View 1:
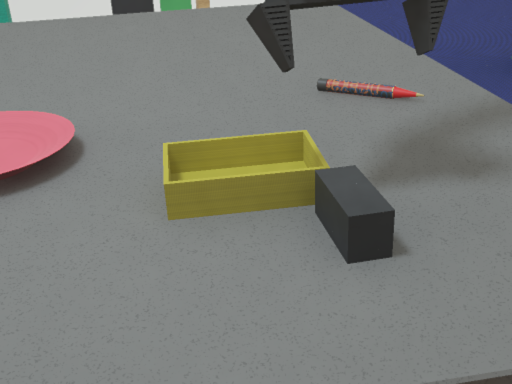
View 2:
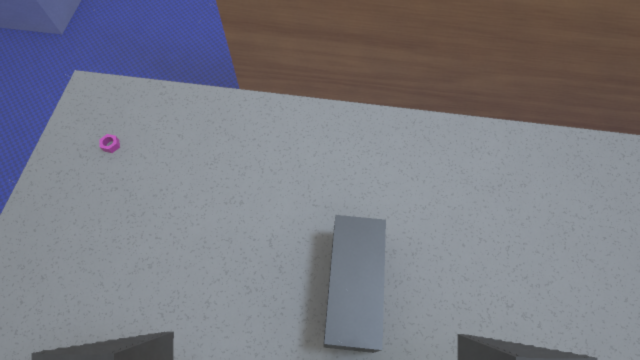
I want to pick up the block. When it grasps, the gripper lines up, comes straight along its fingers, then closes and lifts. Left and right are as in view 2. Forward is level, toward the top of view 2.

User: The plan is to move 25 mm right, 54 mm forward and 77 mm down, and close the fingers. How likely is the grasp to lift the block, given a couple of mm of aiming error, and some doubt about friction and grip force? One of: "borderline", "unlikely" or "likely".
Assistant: borderline

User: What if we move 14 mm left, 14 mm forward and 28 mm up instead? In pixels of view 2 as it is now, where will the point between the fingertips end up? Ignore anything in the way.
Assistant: (272, 305)
